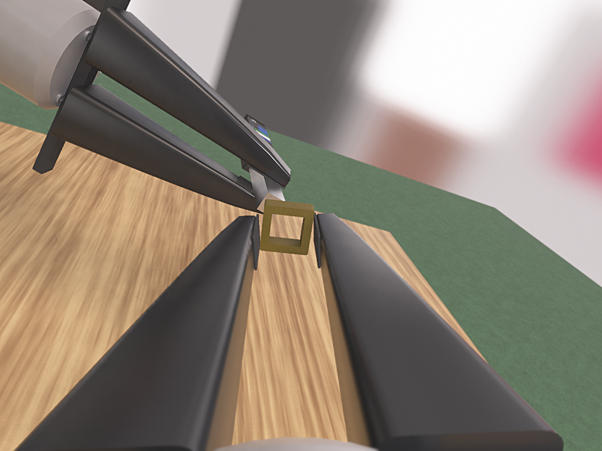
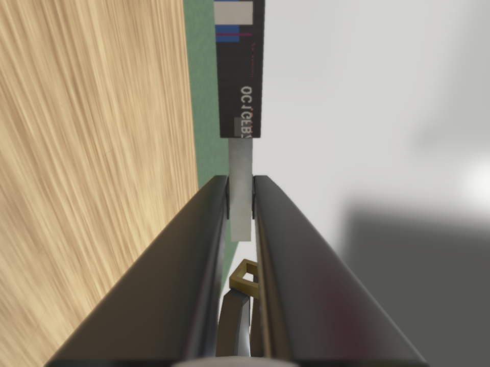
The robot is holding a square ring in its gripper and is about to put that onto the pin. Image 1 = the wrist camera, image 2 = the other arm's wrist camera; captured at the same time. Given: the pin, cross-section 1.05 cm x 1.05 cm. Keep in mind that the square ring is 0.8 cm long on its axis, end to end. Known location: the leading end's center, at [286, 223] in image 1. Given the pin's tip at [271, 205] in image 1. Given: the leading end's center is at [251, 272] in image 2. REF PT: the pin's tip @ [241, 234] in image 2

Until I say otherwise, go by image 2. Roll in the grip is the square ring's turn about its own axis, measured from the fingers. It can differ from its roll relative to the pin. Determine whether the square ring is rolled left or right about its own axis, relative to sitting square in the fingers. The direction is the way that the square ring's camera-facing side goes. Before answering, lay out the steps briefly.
Across its leading end, its midline runs from [236, 267] to [268, 278]
Square in the fingers, that would run from [237, 266] to [266, 279]
So it's rolled about 9° right
Answer: Right
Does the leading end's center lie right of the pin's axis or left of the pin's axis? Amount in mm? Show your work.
Leading end at [251, 272], pin at [241, 234]
Gap along the axis ≈ 30.4 mm
Pushed straight on, it lands at [252, 235]
Its miss has a component of 11.6 px right
Scale that way ≈ 1.86 px/mm
Offset = 11.6 / 1.86 = 6.2 mm
Answer: Right, 6.2 mm
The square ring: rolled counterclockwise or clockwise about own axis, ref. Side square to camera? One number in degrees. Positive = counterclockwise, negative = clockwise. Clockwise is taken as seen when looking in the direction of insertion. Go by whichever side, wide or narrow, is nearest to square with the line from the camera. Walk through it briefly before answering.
Across its leading end, its midline runs from [236, 267] to [268, 278]
Square to the camera, that would run from [234, 272] to [269, 273]
So it's rolled about 24° counterclockwise
Answer: 24
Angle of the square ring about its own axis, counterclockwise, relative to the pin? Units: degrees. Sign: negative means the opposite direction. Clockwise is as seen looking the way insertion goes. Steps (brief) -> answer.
Across its leading end, its midline runs from [236, 267] to [268, 278]
Matched to the pin, that would run from [234, 272] to [269, 272]
So it's rolled about 26° counterclockwise
Answer: 26
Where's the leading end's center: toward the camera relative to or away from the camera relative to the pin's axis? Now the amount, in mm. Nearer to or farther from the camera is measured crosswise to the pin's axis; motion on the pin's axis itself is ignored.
Toward, 0.2 mm
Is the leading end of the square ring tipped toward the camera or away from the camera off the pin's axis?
Away
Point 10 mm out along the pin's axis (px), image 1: [273, 214]
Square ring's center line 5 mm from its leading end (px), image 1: [286, 228]
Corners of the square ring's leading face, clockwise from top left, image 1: [265, 198], [313, 204], [306, 247], [260, 242]
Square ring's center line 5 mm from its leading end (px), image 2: [251, 279]
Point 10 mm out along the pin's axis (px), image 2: [241, 247]
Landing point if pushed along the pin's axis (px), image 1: [277, 195]
